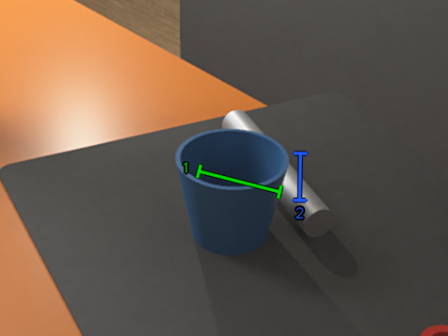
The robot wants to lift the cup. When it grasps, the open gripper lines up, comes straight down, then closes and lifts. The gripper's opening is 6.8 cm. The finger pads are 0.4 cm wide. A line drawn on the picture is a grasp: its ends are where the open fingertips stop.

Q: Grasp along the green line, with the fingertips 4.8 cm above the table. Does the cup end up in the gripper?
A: No
